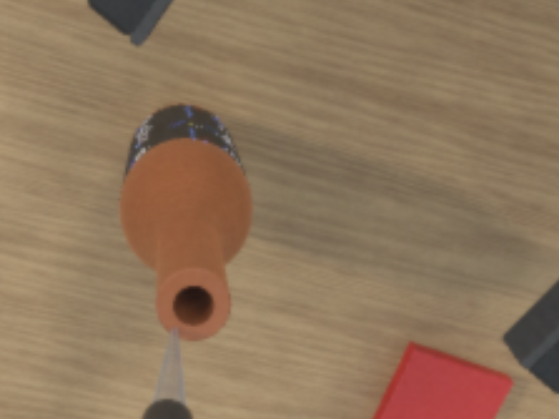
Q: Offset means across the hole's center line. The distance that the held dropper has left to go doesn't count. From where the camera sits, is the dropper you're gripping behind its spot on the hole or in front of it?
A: Behind
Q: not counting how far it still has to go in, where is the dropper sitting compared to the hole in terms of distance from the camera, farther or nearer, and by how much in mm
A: farther, 4.8 mm
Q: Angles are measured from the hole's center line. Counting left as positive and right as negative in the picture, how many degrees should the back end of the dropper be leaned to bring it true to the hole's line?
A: -2°
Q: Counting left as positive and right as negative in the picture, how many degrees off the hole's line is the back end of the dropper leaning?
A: 2°
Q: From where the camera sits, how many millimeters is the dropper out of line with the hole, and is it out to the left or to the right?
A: 3.9 mm, to the left
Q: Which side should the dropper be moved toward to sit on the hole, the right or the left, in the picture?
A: right
